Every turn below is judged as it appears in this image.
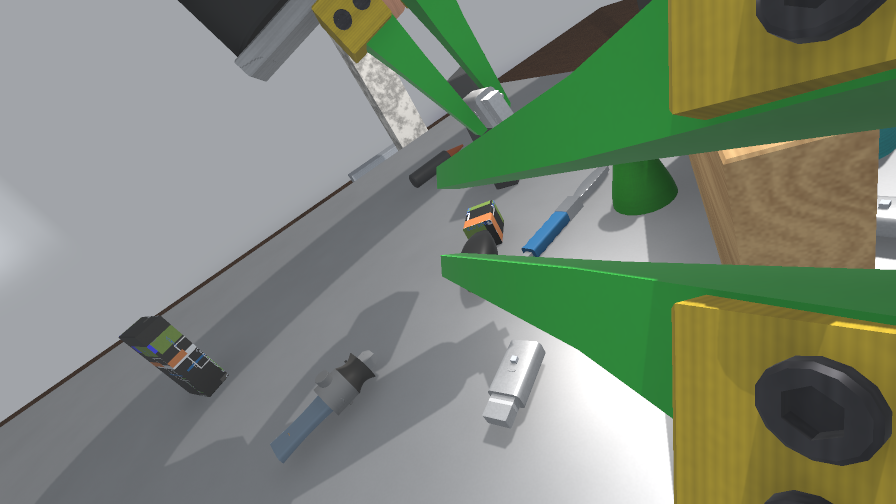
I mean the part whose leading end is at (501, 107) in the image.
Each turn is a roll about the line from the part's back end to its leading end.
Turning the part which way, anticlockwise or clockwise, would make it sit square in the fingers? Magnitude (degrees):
anticlockwise, 5°
